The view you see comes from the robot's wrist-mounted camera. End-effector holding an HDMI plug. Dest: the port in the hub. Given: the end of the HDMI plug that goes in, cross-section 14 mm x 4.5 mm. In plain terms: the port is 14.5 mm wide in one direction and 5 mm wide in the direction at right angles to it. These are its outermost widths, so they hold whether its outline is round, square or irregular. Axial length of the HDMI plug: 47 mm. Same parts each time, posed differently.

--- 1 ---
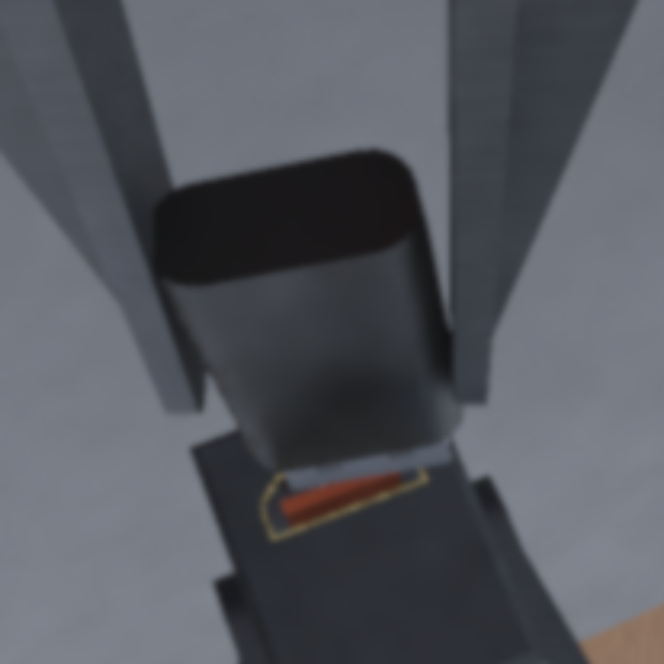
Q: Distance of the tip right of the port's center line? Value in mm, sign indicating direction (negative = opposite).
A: 3.2
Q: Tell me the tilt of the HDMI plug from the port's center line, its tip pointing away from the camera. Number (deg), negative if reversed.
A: 0
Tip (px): (368, 453)
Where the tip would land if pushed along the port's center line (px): (374, 480)
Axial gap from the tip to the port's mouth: 7.4 mm

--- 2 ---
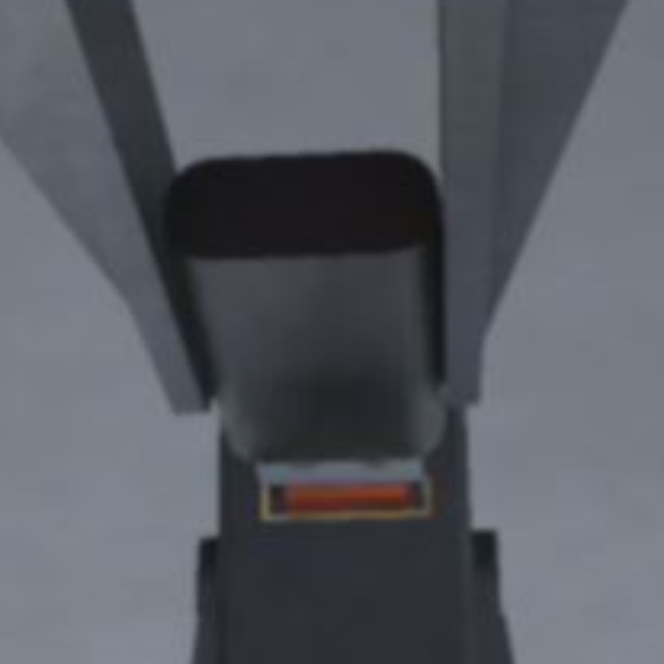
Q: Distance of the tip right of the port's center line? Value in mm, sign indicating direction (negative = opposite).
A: 0.0
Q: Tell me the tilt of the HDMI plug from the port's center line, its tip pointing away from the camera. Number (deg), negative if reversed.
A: 0
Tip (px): (341, 459)
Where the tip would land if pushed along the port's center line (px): (345, 488)
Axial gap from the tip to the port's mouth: 7.4 mm

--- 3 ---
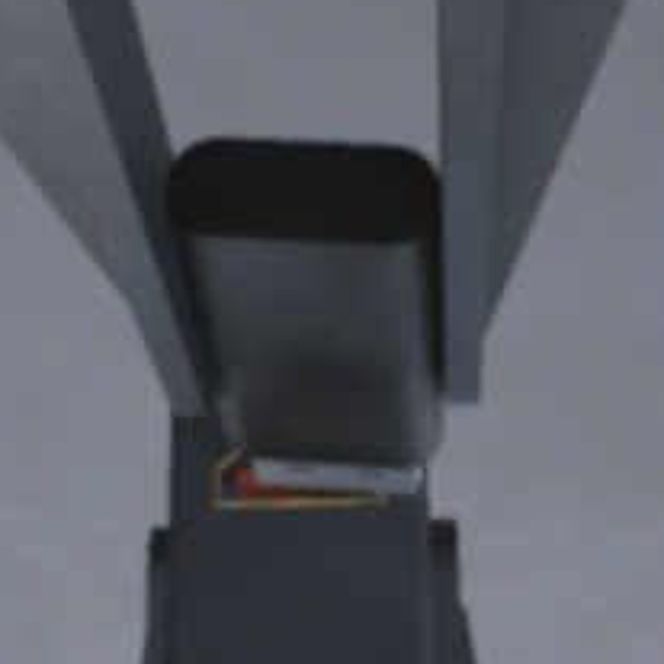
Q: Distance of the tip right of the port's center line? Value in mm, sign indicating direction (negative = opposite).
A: 3.6
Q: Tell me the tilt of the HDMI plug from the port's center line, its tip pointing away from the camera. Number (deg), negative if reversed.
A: -1
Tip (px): (340, 466)
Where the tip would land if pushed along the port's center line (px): (341, 472)
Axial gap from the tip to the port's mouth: 1.7 mm

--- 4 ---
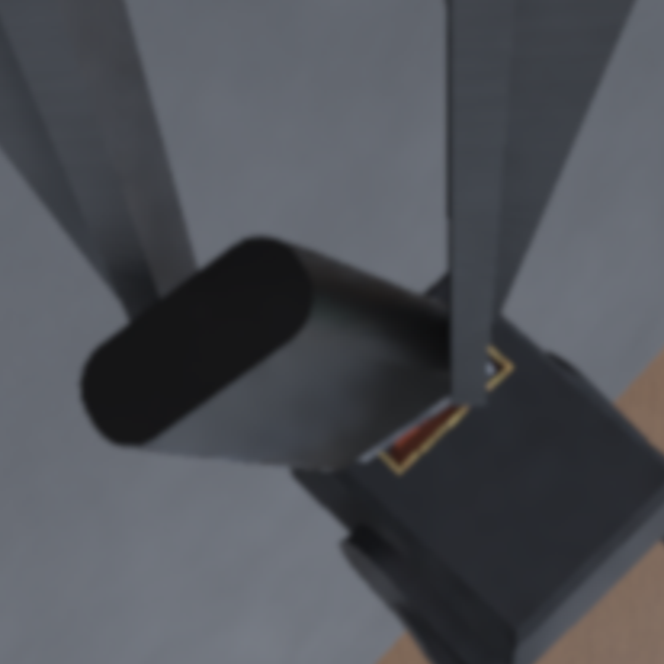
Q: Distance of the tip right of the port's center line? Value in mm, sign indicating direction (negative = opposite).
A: -1.6
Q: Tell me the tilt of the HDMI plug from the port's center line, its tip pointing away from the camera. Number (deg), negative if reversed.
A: 17
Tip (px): (417, 396)
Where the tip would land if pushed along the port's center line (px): (419, 448)
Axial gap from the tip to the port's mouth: 12.9 mm

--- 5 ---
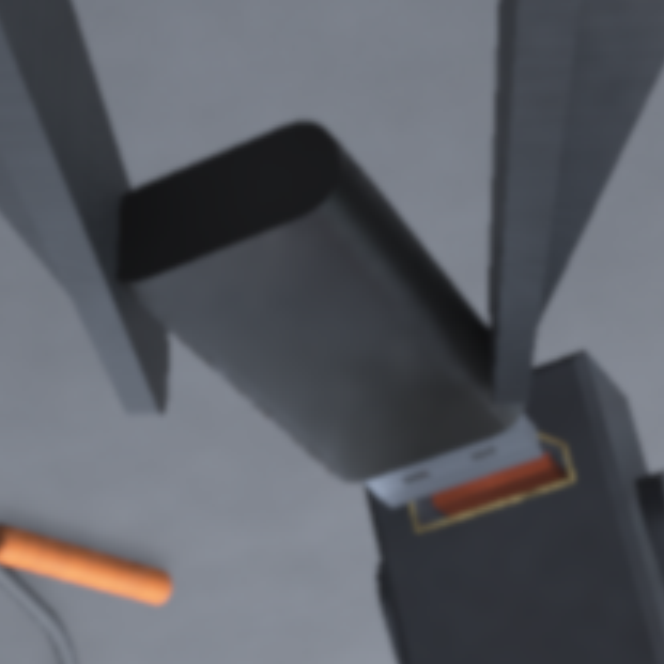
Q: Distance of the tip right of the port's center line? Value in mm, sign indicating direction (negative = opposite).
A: -0.2
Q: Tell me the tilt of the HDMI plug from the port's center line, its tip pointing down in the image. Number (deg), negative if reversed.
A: 6
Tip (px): (462, 460)
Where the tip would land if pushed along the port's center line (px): (485, 479)
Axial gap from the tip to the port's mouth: 6.3 mm
